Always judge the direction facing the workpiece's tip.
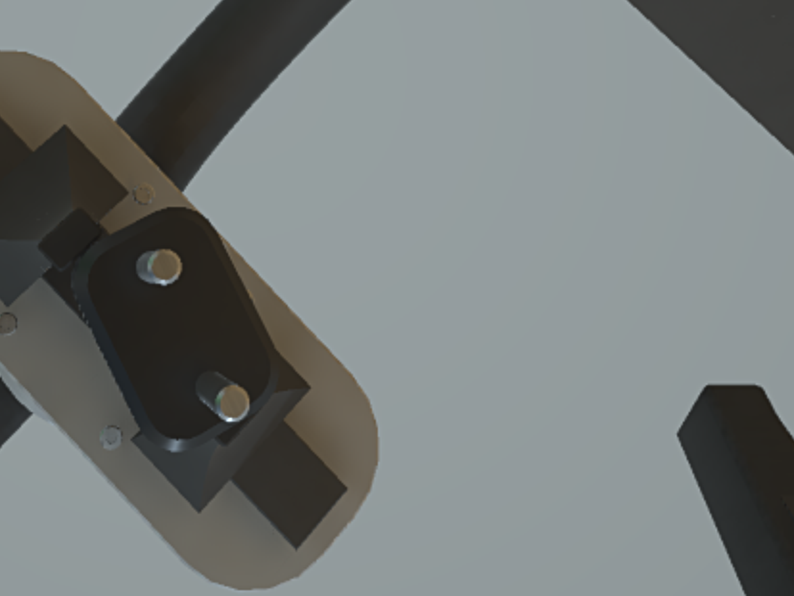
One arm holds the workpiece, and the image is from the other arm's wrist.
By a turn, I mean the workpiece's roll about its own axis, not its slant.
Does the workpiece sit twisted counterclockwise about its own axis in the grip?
No
